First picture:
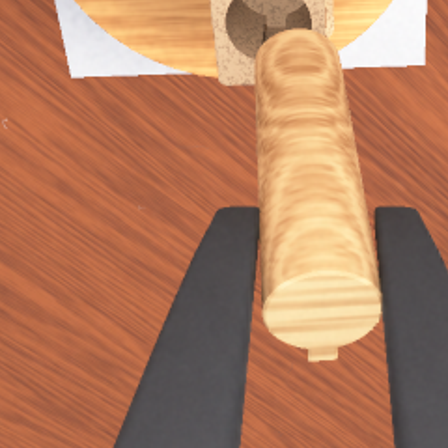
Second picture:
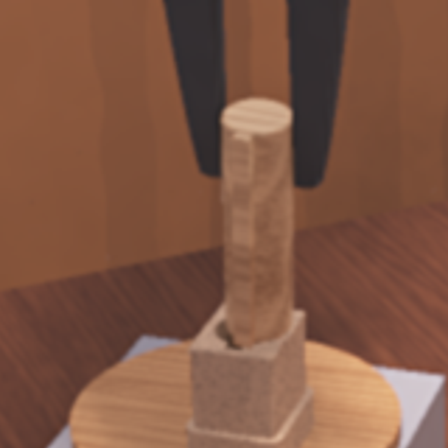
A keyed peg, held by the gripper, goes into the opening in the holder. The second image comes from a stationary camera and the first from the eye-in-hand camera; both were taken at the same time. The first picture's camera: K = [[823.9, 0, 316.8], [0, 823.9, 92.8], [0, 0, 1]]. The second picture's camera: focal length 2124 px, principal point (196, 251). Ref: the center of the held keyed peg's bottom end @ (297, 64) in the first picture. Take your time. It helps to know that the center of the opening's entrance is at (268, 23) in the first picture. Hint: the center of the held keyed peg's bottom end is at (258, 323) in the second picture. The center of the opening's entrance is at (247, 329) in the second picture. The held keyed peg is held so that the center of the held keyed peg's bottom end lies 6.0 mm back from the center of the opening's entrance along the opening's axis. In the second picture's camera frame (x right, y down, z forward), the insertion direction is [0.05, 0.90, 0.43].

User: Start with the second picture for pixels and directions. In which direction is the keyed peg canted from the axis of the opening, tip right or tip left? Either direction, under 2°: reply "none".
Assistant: none
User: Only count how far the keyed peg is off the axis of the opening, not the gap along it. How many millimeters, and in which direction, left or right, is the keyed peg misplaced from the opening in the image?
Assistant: 3.3 mm, right
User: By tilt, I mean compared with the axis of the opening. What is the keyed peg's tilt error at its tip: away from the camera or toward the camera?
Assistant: The tip is off by 8° away from the camera.
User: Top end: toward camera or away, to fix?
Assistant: away
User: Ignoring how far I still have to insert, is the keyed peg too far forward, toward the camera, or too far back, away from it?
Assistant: It's too far forward.
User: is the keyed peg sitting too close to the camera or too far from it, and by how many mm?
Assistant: too close to the camera, 8.6 mm
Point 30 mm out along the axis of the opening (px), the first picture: (260, 92)
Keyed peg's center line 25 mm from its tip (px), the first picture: (305, 139)
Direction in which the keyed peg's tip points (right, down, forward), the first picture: [-0.08, -0.60, 0.80]
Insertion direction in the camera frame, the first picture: [0.00, -0.50, 0.87]
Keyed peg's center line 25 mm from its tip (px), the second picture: (258, 248)
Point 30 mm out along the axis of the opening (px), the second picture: (243, 232)
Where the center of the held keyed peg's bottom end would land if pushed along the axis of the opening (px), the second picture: (259, 343)
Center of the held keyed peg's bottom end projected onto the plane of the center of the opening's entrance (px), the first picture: (297, 51)
